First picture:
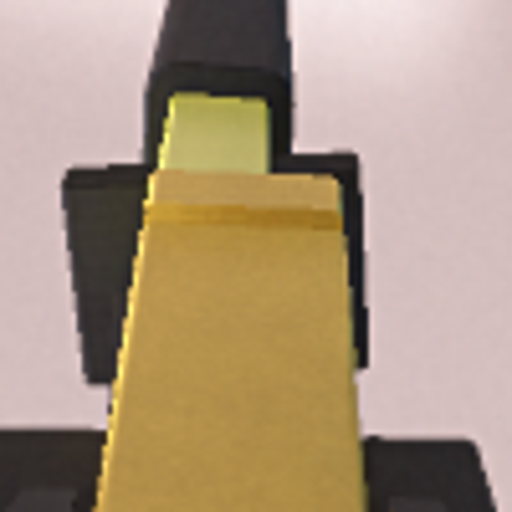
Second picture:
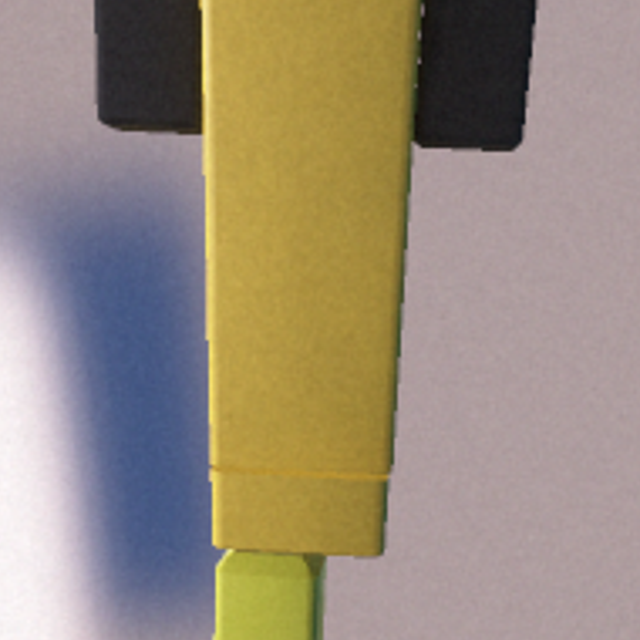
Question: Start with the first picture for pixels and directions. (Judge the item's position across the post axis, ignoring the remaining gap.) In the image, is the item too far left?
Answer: No

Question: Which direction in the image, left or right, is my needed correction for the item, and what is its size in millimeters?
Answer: Left, 4 mm

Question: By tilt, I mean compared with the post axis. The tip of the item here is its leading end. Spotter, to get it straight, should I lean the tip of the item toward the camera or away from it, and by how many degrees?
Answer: Away from the camera, 6°
